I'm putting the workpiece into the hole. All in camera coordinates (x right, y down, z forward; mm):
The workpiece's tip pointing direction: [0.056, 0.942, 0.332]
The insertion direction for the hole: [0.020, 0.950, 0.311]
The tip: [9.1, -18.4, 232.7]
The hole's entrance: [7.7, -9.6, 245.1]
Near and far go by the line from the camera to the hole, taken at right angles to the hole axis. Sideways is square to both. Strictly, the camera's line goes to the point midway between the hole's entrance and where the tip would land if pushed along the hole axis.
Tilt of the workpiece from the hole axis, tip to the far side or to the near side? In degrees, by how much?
Far side, 1 degree

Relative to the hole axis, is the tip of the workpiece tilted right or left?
Right

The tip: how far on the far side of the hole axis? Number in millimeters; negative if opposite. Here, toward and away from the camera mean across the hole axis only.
-9.1

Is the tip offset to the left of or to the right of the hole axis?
Right
